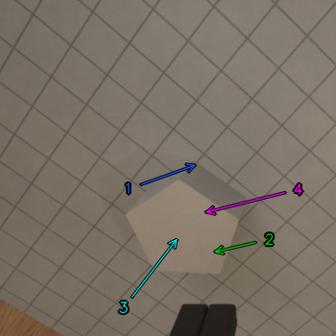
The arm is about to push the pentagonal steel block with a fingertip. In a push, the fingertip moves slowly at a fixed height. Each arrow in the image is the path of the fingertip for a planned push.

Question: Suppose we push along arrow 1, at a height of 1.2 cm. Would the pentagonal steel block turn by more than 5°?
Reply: Yes
